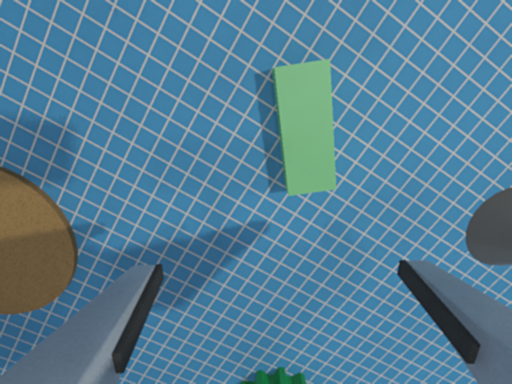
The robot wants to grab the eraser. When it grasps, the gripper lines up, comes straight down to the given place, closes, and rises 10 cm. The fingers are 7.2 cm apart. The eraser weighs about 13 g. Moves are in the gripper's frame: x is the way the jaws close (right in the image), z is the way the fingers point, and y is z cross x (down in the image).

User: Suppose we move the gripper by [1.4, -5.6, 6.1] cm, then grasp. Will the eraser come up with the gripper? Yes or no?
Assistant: Yes

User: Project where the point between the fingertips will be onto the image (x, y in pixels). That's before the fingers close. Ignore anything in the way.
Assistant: [302, 77]

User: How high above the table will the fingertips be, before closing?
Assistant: 0.5 cm

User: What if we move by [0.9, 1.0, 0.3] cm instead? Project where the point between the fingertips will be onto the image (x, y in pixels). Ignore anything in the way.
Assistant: [306, 287]

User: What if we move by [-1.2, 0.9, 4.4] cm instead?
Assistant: [243, 229]
